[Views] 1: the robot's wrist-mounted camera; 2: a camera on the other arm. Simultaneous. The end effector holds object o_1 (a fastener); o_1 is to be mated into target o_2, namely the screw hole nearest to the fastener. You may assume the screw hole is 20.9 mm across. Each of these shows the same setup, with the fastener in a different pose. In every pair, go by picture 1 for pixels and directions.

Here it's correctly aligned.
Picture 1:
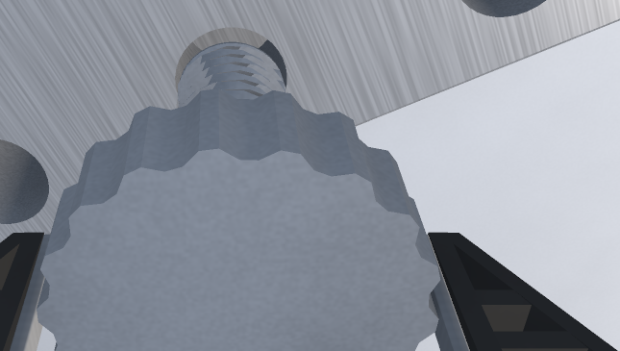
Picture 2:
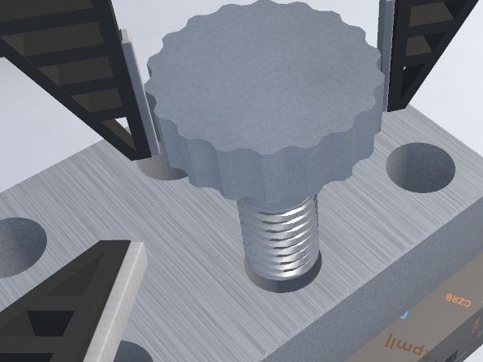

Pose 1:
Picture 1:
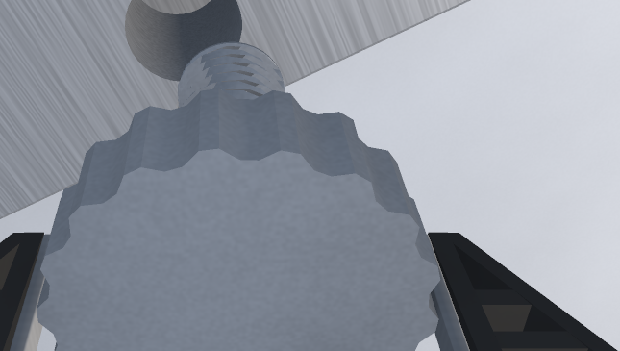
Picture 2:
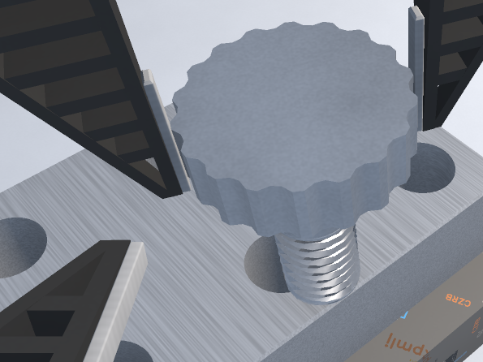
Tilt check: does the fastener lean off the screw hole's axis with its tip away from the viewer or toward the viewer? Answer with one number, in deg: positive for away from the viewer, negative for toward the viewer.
+0.9
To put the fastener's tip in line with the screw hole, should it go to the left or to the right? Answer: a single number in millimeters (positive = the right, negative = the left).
-6.6
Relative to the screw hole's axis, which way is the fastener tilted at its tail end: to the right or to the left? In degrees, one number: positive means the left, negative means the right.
+4.6
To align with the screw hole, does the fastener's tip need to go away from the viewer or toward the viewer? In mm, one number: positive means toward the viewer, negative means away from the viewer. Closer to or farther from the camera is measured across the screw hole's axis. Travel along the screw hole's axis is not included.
+11.5

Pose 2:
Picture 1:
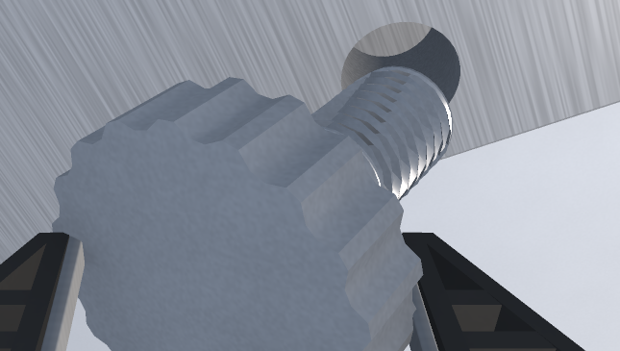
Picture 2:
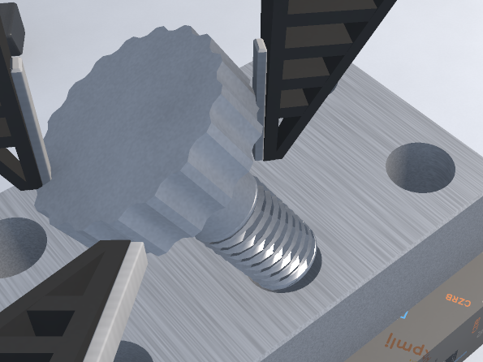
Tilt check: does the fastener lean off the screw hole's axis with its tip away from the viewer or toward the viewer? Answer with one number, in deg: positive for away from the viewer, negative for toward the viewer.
+10.8
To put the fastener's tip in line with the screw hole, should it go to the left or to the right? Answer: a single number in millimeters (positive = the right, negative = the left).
+1.1
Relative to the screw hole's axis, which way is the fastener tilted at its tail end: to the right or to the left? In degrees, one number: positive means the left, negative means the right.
+27.5
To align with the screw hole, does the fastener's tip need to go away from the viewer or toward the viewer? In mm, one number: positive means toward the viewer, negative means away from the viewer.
+4.0

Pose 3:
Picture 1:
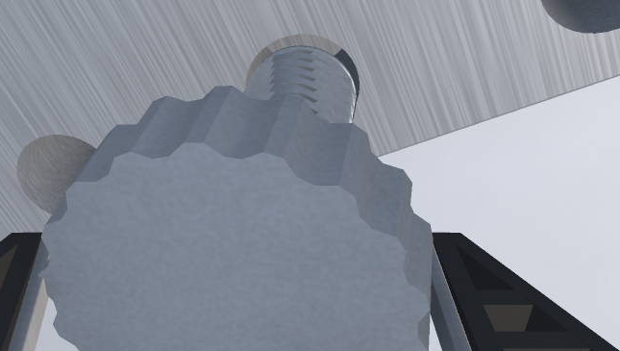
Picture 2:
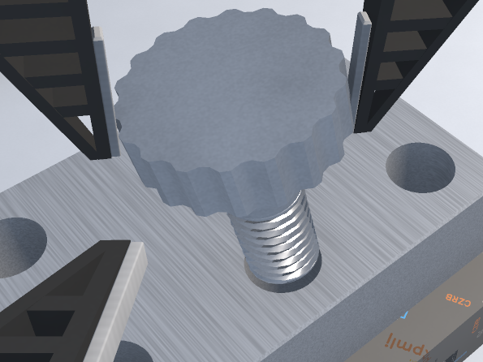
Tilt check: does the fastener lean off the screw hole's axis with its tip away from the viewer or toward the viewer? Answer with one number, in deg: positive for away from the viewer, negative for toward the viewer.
+0.2
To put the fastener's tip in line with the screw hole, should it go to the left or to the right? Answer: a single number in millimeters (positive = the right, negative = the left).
-0.3
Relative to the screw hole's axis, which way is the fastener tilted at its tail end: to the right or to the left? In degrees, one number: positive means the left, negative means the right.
+7.6
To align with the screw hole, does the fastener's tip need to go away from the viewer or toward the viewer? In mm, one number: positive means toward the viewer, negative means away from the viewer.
0.0

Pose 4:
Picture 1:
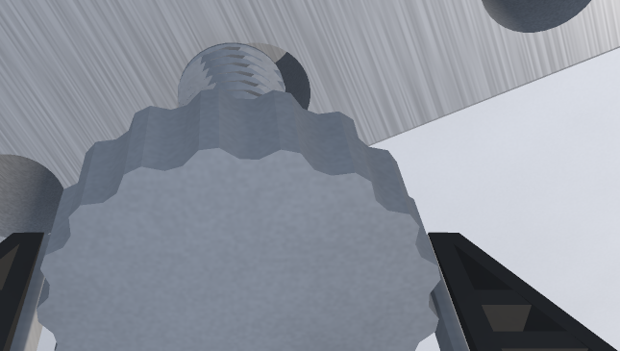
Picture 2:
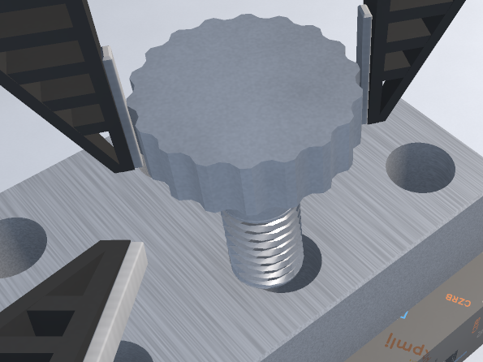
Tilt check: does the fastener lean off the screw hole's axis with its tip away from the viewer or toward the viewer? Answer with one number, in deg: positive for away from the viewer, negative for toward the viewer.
0.0
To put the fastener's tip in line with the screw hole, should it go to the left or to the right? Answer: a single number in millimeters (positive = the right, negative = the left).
+4.0
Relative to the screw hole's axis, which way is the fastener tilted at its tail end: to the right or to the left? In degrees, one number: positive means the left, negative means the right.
0.0
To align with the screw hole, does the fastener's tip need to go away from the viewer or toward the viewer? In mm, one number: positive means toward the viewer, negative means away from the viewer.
-1.5
